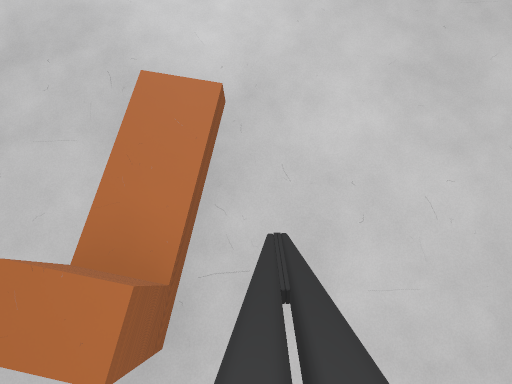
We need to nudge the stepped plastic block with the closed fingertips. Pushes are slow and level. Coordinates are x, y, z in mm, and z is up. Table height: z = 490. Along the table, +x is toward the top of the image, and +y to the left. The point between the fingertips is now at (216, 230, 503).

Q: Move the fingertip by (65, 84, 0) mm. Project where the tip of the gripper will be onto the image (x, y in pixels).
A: (122, 120)

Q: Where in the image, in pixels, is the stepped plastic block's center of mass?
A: (133, 228)

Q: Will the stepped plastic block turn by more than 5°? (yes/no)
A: yes

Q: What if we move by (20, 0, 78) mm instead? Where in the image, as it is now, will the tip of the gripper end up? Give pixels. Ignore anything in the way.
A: (294, 116)

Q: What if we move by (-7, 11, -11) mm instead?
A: (255, 254)

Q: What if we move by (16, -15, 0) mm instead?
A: (306, 205)
